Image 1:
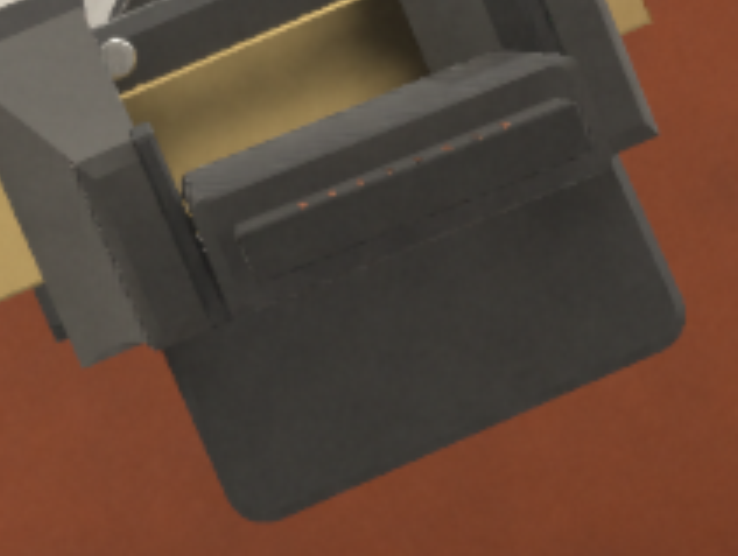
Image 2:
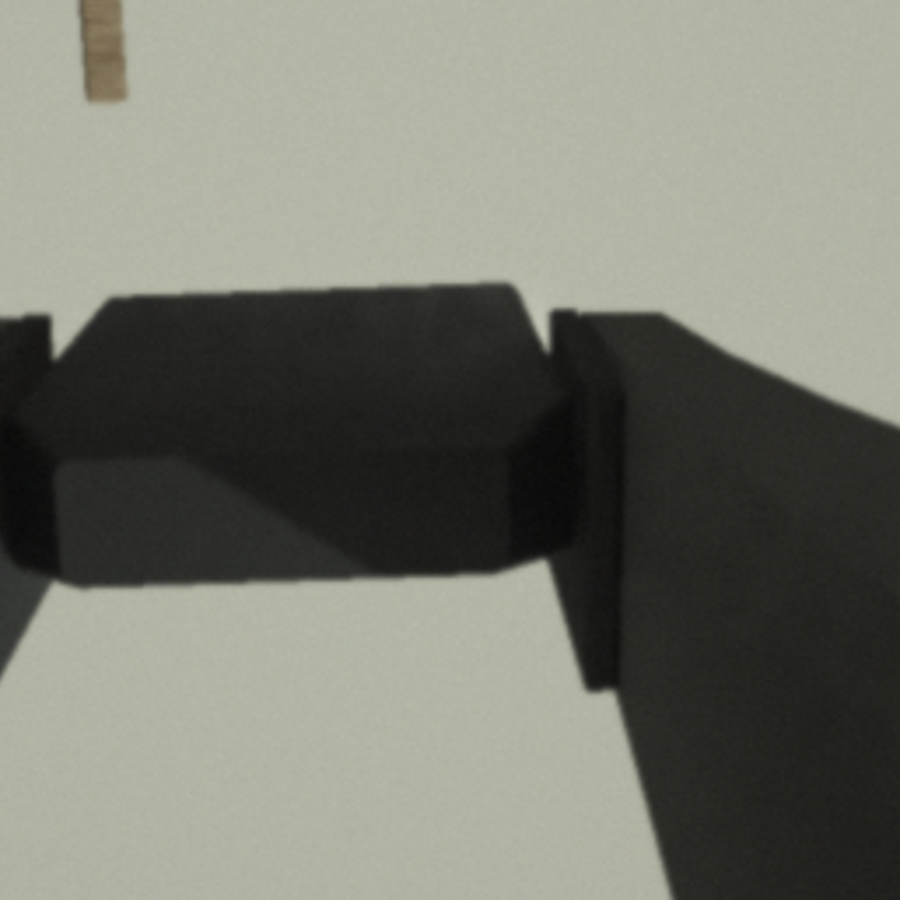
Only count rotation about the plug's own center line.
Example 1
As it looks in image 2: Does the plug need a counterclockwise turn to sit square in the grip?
no
